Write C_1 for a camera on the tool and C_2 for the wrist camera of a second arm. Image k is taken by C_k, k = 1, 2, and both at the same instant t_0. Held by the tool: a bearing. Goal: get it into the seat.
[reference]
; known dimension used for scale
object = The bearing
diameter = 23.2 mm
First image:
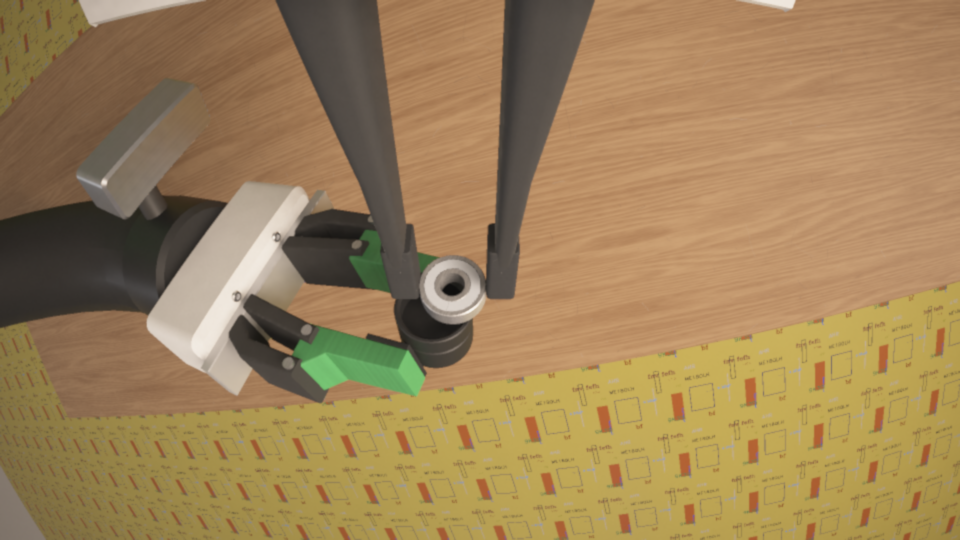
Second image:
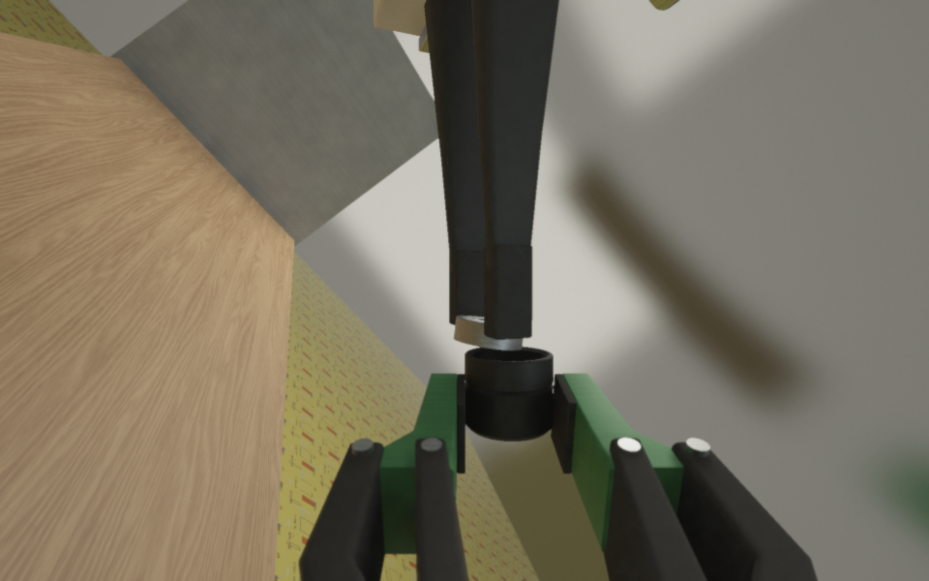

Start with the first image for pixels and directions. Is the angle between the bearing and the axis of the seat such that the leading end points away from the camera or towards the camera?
Away
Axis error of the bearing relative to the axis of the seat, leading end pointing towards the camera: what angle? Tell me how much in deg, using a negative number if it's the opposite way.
-7
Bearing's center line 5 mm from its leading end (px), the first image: [452, 287]
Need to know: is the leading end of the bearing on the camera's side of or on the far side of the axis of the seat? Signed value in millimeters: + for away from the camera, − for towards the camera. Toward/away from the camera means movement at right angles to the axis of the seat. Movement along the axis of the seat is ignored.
3.3
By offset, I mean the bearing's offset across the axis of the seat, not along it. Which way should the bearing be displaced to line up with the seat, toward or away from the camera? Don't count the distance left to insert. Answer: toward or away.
toward
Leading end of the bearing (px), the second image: [487, 343]
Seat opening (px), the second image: [508, 352]
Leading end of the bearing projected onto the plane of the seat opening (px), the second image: [487, 349]
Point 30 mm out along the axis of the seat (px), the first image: [426, 258]
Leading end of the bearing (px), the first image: [453, 293]
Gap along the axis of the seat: 2.3 mm
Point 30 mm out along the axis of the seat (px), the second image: [509, 260]
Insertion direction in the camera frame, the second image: [0.00, 1.00, 0.04]
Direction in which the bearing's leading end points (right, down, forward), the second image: [-0.14, 0.99, 0.02]
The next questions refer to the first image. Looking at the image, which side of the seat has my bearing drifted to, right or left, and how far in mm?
Right, 7.8 mm
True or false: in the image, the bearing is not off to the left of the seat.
True
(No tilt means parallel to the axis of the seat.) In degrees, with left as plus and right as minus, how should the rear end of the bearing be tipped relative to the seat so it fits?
-3°
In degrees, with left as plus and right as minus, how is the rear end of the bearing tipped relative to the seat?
+3°
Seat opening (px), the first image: [433, 306]
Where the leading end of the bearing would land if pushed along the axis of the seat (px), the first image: [453, 296]
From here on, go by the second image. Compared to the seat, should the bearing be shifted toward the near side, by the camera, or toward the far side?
Toward the near side, 4.8 mm.
